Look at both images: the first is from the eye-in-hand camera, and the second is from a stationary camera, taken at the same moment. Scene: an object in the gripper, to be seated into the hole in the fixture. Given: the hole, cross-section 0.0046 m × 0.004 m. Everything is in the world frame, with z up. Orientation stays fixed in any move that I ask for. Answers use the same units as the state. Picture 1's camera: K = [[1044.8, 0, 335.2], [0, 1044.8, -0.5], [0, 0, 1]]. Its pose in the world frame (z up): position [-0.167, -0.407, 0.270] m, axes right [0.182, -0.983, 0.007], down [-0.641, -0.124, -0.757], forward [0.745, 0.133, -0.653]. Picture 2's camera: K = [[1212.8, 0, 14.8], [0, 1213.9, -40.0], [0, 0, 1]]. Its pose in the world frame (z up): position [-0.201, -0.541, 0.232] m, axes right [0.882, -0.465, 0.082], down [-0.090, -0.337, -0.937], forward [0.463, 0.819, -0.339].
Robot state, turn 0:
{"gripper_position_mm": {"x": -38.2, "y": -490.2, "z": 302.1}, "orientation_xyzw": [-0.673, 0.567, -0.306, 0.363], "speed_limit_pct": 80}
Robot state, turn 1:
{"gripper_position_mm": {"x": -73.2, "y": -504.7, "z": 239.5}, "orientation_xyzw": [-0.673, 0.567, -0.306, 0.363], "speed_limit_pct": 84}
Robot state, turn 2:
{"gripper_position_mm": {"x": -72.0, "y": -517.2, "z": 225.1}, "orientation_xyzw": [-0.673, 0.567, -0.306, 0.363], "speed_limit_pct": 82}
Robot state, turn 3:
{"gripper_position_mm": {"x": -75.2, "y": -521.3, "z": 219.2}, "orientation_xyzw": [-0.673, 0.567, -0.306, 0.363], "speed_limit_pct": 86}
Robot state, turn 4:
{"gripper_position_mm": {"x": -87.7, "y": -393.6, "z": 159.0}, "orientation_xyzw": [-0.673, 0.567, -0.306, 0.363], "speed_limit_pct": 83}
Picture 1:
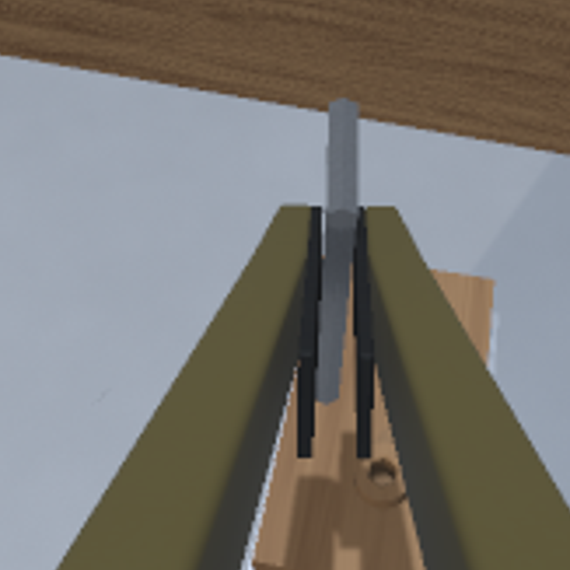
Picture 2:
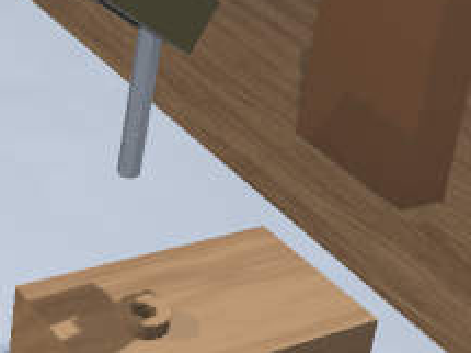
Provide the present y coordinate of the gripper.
-393.6 mm

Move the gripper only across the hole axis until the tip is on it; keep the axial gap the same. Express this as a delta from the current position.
{"x": 0.4, "y": -9.0, "z": 0.0}
